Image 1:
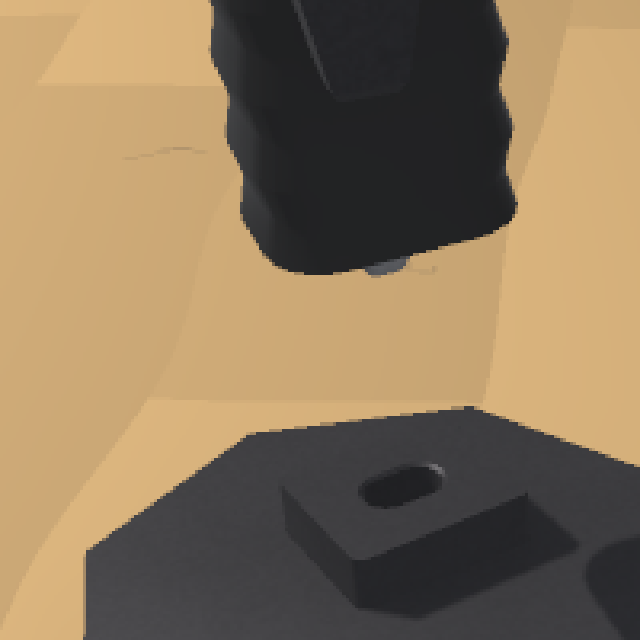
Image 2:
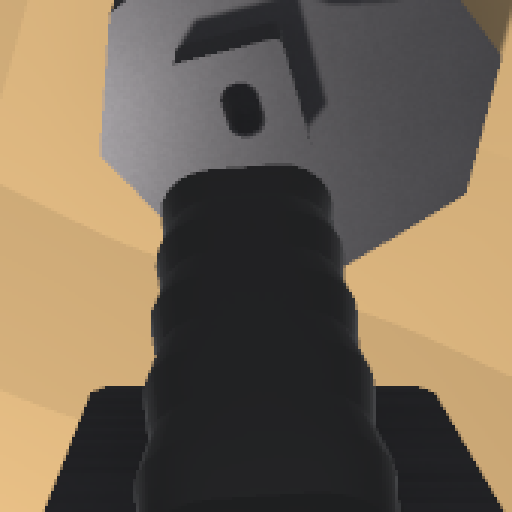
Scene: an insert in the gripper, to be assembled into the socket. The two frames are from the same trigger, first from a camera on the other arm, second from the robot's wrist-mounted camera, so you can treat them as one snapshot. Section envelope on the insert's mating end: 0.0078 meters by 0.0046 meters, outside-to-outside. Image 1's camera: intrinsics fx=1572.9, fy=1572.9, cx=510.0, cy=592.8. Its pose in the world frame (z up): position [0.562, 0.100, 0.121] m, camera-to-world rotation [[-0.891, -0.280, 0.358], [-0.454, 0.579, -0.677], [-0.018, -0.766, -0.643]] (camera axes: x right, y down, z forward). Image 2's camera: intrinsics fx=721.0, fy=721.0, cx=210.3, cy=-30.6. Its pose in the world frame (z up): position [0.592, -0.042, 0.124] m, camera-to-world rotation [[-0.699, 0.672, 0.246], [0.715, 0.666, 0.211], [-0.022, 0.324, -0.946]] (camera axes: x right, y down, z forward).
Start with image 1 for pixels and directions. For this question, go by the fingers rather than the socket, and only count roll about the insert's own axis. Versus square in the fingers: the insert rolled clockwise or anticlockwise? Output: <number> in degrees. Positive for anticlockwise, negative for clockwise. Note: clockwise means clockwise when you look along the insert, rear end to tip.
5

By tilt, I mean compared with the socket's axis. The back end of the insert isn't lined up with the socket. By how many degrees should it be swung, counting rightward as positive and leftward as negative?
+2°

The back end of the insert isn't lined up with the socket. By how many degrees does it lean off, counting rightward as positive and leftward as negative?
-2°

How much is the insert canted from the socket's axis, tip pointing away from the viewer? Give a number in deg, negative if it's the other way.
2

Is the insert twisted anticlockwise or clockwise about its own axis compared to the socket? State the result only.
clockwise

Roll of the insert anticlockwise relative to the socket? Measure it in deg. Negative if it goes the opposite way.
-11
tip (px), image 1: (385, 268)
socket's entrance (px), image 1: (402, 484)
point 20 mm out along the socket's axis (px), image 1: (388, 299)
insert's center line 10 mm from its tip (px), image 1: (372, 161)
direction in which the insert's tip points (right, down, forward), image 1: [0.06, 0.74, 0.67]
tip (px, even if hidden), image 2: (247, 213)
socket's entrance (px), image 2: (243, 110)
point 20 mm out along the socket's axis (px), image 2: (246, 196)
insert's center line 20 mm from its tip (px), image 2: (258, 369)
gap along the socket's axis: 2.3 cm
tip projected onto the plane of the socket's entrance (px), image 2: (243, 110)
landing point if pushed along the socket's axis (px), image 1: (402, 484)
